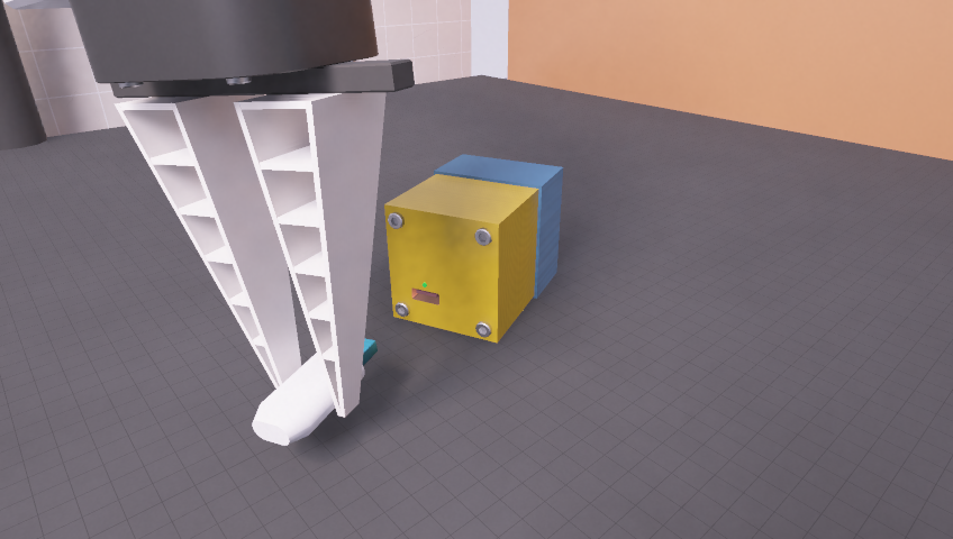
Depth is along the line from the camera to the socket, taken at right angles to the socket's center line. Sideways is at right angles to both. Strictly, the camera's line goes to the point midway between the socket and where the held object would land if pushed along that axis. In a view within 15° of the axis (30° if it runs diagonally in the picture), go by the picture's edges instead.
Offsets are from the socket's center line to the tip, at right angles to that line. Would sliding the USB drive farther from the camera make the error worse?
No
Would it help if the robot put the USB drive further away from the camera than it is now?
Yes
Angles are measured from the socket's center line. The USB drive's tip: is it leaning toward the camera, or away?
toward
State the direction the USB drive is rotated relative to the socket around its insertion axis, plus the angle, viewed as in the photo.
counterclockwise, 5°
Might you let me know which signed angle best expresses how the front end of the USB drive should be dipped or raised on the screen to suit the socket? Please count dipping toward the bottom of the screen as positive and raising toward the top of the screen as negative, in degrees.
+2°
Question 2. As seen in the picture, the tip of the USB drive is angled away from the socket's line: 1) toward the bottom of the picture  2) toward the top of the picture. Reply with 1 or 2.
2
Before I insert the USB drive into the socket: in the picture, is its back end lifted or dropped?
Dropped
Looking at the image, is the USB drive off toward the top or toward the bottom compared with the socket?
It's off toward the top of the image.
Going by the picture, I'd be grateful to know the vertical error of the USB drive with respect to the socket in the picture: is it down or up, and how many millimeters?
Up, 2.8 mm
